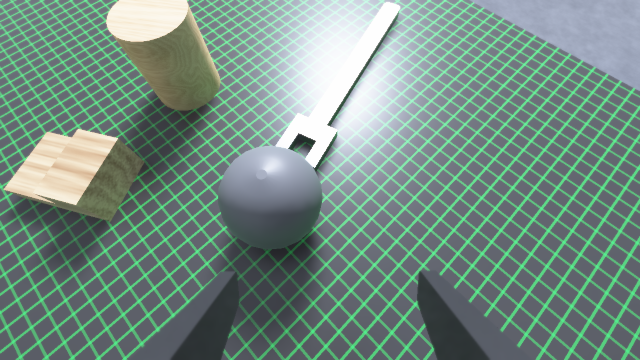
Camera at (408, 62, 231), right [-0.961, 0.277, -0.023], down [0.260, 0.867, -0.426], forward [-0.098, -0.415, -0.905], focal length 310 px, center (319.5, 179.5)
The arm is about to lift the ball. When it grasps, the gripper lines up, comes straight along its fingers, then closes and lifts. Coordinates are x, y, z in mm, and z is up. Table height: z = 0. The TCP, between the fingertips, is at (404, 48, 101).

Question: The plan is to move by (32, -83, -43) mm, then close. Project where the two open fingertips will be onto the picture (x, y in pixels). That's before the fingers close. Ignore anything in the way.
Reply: (184, 176) and (298, 175)

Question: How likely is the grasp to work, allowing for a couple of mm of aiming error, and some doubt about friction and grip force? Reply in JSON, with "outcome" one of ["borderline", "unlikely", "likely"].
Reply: {"outcome": "unlikely"}
